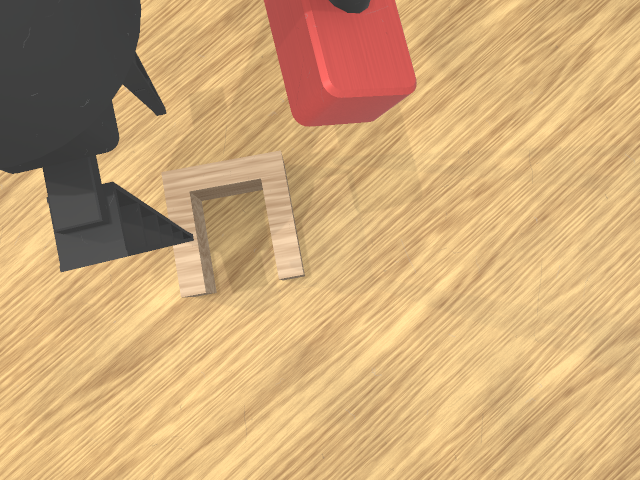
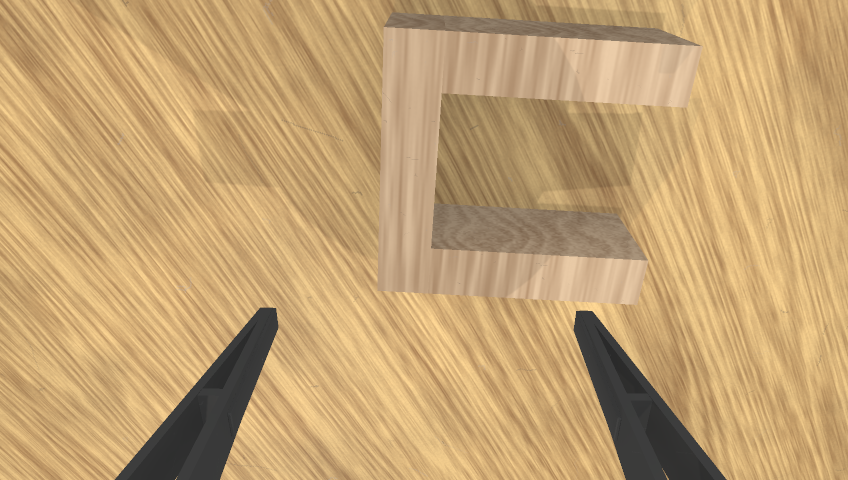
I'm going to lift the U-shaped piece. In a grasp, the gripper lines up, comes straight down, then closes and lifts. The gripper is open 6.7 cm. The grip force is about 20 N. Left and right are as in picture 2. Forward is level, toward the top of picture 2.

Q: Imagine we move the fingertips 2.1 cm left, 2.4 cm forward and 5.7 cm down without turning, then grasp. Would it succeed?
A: Yes
